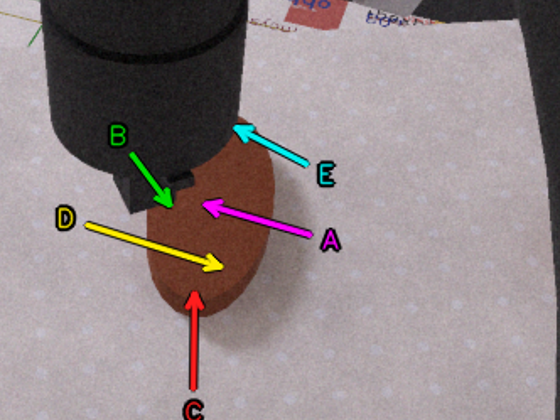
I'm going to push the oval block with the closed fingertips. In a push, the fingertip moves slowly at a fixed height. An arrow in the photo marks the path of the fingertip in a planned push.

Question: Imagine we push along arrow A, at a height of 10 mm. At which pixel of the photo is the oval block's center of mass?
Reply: (210, 208)

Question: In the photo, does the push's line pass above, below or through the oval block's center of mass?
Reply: Through it

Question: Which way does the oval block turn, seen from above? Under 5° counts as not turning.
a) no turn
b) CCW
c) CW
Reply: a
